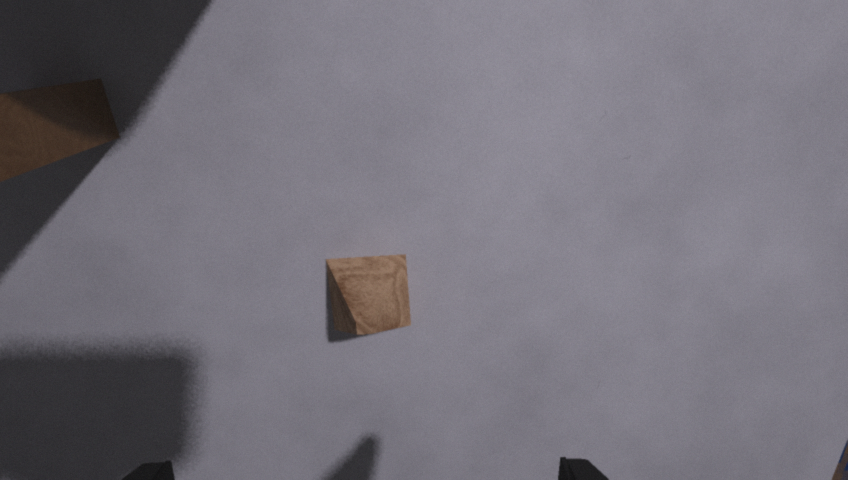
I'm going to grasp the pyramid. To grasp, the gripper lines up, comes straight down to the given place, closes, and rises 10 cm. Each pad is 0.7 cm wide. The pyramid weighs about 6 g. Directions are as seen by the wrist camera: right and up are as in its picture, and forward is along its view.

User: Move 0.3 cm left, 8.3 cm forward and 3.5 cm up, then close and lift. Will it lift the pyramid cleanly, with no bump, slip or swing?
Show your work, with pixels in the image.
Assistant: Open fingertips: (266, 283) and (497, 282)
Their height above the table: 1.0 cm
Way in: clear.
The fingers overlap it by 1.2 cm from their tips.
Width at the pads: 2.0 cm
Once gripped, the pads press on it about 25° from head-on.
Weight: about 6 g
Center of mass: (367, 302), 0.8 cm horizontally from the middle of where it's gripped
The pads can hold that.
Answer: Yes

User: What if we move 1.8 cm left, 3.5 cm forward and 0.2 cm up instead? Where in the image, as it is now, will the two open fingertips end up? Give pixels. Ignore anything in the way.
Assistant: (165, 412) and (465, 409)

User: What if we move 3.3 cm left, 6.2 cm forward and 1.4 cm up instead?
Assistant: (156, 351) and (414, 349)
